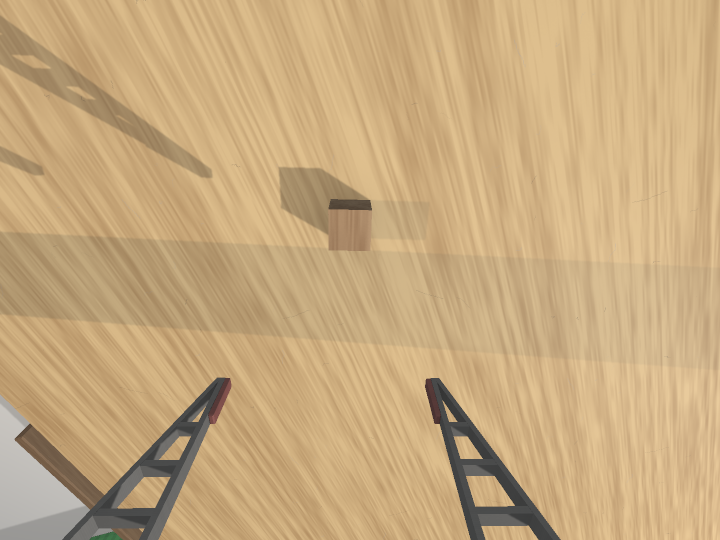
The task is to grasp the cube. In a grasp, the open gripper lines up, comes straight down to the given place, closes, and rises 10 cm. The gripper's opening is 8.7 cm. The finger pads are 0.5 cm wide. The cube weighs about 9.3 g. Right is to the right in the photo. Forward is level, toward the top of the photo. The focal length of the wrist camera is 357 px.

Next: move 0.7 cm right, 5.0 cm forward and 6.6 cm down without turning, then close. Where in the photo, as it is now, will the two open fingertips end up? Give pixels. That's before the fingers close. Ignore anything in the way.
(267, 229) and (422, 231)

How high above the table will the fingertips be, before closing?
3.1 cm

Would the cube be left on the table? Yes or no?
Yes
